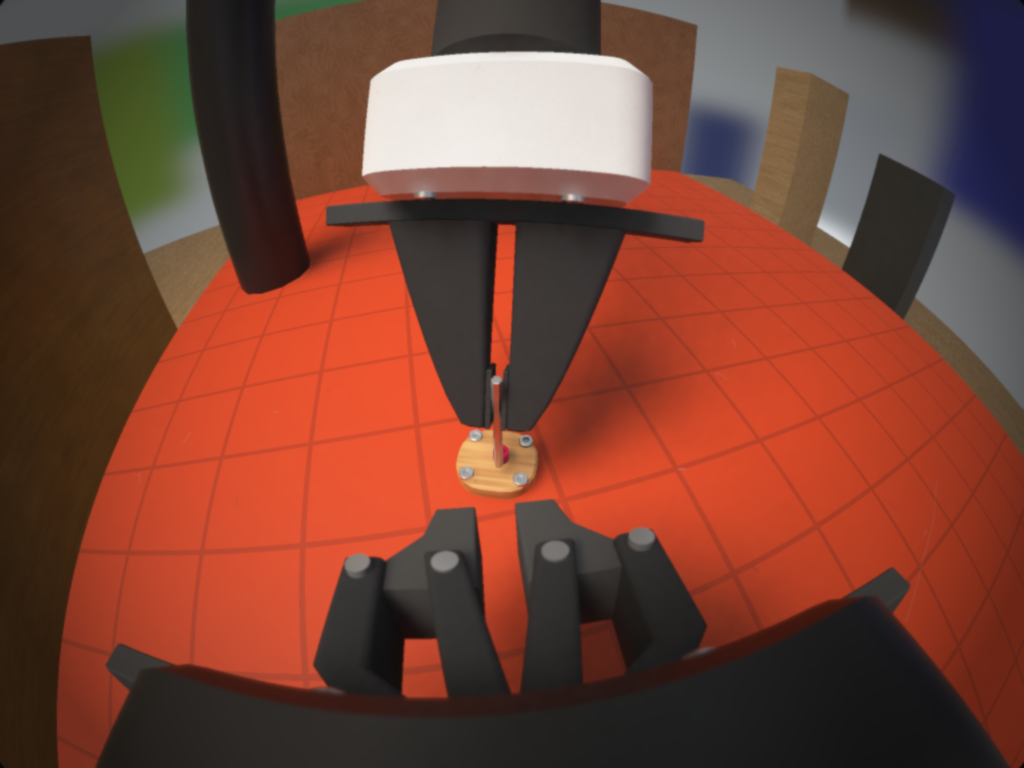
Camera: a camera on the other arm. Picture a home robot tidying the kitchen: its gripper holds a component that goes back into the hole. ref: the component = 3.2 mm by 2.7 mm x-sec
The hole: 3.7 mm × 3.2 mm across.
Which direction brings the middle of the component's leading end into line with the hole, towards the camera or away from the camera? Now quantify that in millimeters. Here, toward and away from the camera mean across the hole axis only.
Away, 7 mm

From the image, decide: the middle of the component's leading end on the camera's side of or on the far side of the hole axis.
Camera's side

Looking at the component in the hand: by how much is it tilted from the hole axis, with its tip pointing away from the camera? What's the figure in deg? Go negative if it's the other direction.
+6.4

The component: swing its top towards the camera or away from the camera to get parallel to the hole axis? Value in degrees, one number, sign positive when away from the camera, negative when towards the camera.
+6.4

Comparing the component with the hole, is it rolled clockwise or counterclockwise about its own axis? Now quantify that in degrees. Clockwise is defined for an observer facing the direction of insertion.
Hard to tell from this view: probably between 11.0 degrees clockwise and 24.0 degrees counterclockwise. A closer look or another angle would help.

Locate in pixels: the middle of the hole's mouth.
[500, 450]

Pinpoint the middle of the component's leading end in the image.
[498, 464]

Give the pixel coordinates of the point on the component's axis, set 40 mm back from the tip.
[497, 398]

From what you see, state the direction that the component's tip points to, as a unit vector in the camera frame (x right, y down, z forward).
[-0.02, 0.65, 0.76]

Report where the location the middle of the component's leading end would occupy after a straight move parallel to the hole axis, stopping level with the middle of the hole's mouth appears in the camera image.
[498, 466]

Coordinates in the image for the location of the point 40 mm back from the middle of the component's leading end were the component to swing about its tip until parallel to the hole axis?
[494, 386]

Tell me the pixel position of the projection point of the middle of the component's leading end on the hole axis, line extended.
[500, 449]
